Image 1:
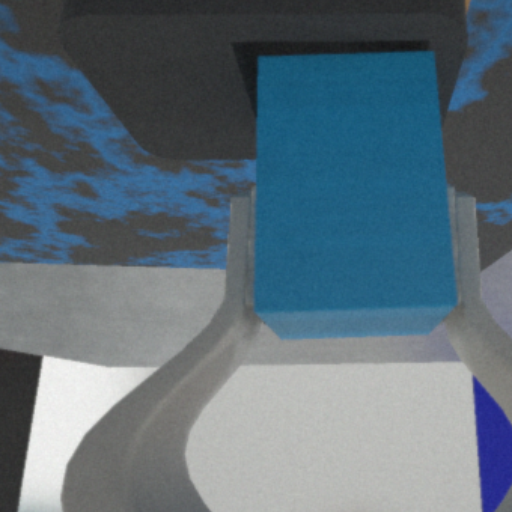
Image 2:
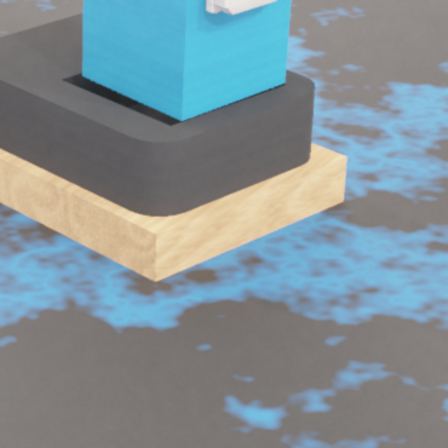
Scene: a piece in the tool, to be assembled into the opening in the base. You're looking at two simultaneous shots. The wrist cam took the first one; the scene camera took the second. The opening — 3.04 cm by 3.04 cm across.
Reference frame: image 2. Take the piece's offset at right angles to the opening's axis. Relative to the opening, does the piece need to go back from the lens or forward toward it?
Back from the lens, 1.5 mm.
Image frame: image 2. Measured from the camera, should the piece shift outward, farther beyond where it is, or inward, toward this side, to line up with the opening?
Outward
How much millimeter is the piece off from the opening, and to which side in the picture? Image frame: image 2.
1.9 mm to the right
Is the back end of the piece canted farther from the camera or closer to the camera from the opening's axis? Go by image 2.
closer
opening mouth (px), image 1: (333, 98)
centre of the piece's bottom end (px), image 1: (347, 101)
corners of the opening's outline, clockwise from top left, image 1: (230, 41), (429, 40), (409, 139), (262, 140)
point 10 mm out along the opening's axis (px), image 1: (333, 147)
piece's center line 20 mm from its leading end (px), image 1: (351, 205)
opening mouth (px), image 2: (173, 82)
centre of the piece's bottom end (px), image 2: (183, 80)
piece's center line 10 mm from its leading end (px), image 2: (185, 31)
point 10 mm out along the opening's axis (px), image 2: (174, 32)
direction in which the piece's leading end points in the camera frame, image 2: [0.00, 0.87, 0.50]
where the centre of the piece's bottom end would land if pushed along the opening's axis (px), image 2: (183, 85)
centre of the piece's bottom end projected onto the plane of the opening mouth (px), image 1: (347, 96)
